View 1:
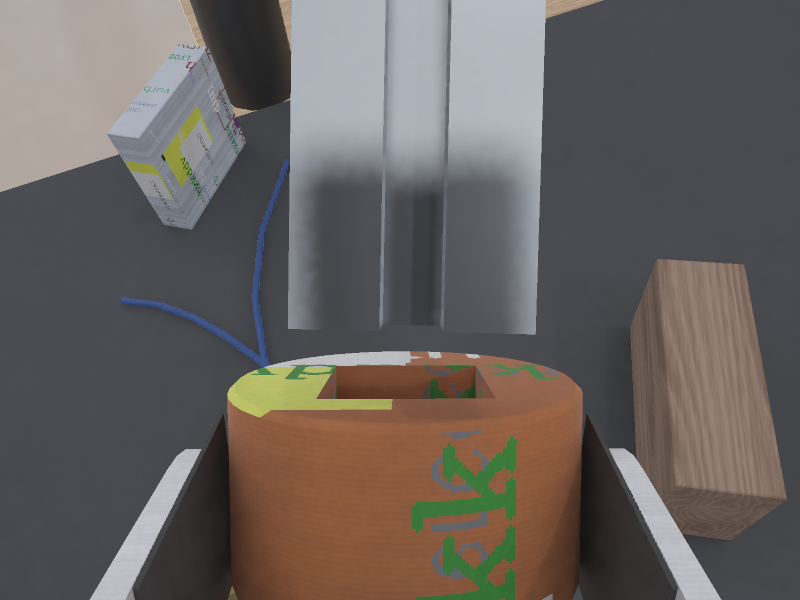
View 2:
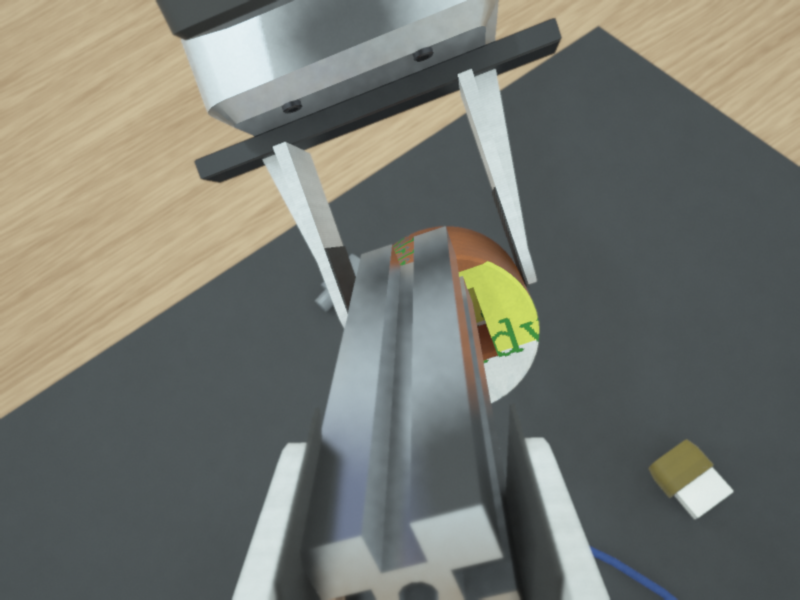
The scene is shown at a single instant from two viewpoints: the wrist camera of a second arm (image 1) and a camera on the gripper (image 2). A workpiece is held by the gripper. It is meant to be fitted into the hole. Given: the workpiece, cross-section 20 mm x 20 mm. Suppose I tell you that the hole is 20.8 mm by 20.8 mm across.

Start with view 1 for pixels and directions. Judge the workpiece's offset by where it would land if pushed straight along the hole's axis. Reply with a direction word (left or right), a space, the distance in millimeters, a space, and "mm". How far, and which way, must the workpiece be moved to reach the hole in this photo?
left 1 mm
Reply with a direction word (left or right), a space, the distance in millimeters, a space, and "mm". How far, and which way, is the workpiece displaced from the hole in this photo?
right 1 mm
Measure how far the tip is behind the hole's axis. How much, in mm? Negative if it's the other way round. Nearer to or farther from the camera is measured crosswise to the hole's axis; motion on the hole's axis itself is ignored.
-21
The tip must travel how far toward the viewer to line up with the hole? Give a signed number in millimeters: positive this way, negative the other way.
-21
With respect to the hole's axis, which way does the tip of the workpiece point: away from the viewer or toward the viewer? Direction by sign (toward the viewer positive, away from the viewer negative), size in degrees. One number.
1
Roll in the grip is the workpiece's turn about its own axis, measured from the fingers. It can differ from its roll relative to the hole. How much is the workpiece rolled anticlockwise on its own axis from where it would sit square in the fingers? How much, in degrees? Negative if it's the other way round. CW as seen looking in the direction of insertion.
18
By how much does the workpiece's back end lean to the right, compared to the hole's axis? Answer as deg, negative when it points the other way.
1
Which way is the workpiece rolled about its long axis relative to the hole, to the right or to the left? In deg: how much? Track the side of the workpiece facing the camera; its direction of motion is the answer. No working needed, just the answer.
Left, 1°
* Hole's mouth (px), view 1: (406, 380)
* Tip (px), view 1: (411, 320)
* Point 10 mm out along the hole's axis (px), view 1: (406, 304)
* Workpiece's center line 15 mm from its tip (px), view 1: (415, 164)
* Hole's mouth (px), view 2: (447, 335)
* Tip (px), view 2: (417, 279)
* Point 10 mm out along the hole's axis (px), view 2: (449, 354)
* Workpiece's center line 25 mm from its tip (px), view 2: (418, 331)
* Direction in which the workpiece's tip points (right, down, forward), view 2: [0.02, -0.43, 0.90]
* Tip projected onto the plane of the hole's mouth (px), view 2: (417, 263)
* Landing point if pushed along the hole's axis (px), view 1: (411, 424)
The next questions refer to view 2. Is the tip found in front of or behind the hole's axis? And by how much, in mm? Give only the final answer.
In front, 20 mm
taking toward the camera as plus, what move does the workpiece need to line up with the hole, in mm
-20 mm
